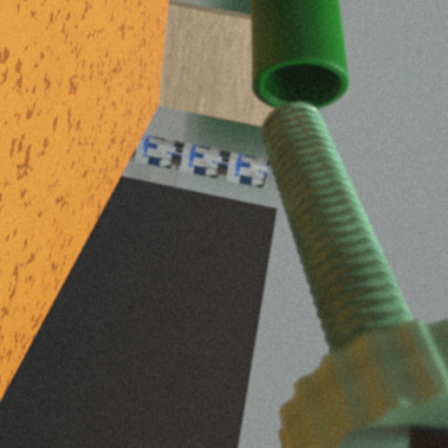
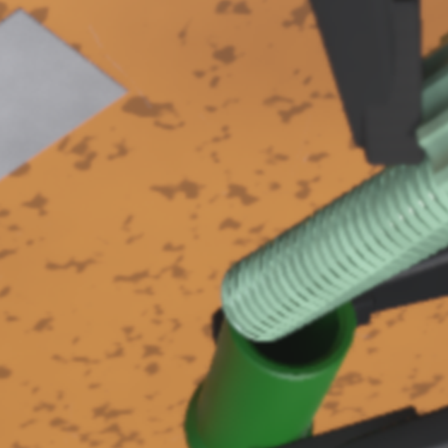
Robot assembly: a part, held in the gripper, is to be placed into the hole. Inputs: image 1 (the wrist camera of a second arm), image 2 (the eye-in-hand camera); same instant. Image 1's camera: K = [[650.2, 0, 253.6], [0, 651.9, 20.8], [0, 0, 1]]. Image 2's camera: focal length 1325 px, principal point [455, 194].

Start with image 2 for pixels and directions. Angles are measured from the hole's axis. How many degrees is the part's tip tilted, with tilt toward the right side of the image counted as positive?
-24°
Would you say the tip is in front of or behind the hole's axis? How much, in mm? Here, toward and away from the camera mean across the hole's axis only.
in front, 2 mm
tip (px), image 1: [291, 126]
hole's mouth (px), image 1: [300, 87]
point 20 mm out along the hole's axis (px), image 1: [307, 188]
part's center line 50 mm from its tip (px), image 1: [388, 380]
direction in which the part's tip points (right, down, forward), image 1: [-0.19, -0.48, 0.86]
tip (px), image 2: [256, 300]
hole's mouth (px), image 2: [293, 318]
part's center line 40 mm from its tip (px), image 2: [444, 188]
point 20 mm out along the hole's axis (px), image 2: [321, 251]
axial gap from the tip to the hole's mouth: 5 mm
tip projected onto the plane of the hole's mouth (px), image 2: [250, 315]
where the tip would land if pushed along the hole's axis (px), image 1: [289, 103]
